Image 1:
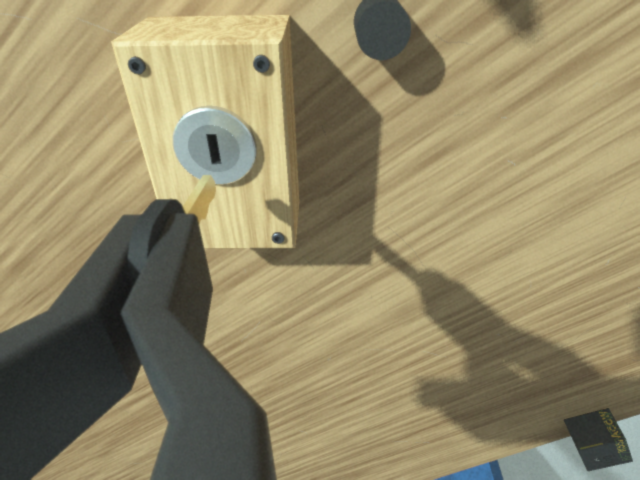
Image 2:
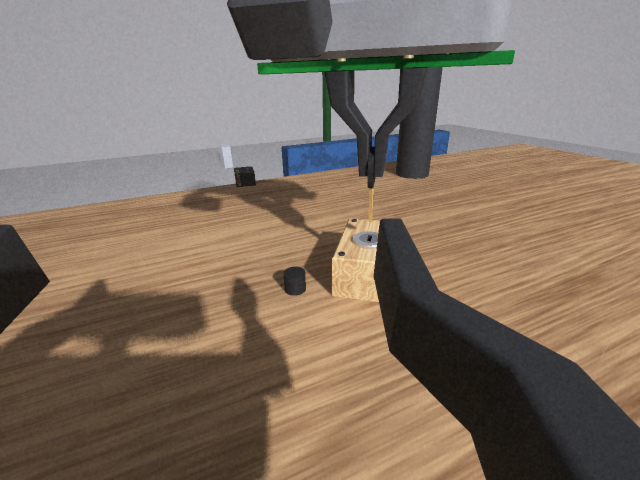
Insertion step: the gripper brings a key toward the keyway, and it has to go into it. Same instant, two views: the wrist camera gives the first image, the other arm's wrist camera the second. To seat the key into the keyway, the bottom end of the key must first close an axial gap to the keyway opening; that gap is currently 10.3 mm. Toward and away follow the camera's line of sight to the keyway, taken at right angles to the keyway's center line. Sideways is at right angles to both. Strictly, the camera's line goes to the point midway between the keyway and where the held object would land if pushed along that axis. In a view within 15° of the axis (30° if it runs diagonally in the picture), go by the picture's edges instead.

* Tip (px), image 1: (211, 185)
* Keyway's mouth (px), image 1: (213, 149)
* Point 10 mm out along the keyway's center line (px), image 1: (206, 166)
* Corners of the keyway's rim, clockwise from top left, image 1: (205, 133), (216, 133), (221, 164), (211, 164)
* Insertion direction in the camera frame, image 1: [0.01, -0.61, 0.79]
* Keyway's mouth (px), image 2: (369, 238)
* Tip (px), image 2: (370, 221)
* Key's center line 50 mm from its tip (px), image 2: (372, 152)
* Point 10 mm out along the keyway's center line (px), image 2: (370, 225)
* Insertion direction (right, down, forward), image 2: [0.02, 0.89, 0.45]
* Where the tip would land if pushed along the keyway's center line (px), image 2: (369, 234)
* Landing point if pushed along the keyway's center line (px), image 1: (218, 167)
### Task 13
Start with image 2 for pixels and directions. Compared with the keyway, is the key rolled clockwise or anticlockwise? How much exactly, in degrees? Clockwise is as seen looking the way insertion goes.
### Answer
0°
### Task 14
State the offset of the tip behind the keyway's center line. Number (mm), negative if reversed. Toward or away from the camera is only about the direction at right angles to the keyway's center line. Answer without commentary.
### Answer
5.9
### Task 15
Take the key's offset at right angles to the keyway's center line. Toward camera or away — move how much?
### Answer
5.9 mm toward the camera.
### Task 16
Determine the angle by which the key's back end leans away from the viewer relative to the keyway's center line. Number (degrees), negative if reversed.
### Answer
-8
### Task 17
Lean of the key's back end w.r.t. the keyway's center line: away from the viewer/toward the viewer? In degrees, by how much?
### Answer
Toward, 8°
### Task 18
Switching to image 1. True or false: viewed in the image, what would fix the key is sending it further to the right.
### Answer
False
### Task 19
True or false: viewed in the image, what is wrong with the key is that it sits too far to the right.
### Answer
True
